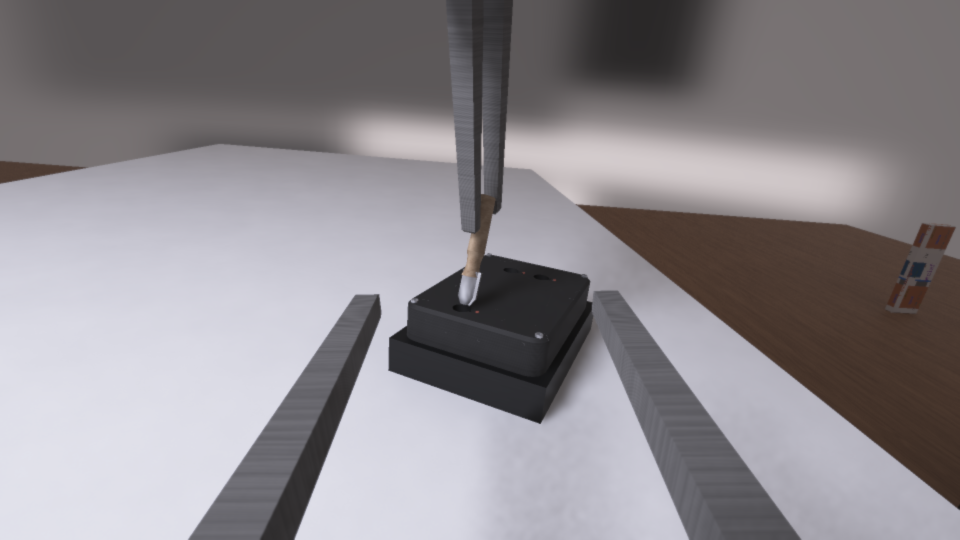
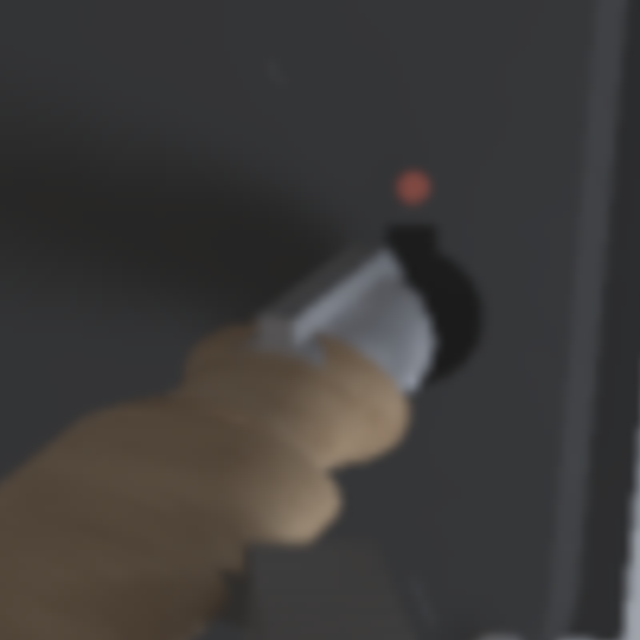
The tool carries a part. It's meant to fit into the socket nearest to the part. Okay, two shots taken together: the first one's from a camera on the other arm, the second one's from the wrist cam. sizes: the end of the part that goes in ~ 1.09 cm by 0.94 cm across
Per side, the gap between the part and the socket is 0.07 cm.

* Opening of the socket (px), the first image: (461, 308)
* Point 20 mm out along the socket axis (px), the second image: (384, 429)
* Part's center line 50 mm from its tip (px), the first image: (483, 216)
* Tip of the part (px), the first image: (464, 304)
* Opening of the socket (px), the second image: (407, 316)
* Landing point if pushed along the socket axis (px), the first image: (464, 307)
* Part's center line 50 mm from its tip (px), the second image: (36, 607)
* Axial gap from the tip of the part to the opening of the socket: 0.2 cm
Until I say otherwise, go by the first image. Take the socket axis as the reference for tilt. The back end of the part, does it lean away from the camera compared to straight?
Yes
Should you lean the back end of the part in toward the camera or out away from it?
toward
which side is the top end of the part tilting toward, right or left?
right
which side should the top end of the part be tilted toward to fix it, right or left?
left
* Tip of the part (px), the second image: (389, 314)
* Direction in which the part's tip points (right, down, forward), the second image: [0.50, -0.36, 0.79]
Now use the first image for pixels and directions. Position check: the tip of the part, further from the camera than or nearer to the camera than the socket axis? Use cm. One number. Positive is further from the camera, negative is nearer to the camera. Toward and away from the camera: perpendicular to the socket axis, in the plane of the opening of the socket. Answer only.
0.1
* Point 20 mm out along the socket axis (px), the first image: (464, 275)
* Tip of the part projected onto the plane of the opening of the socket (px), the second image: (392, 302)
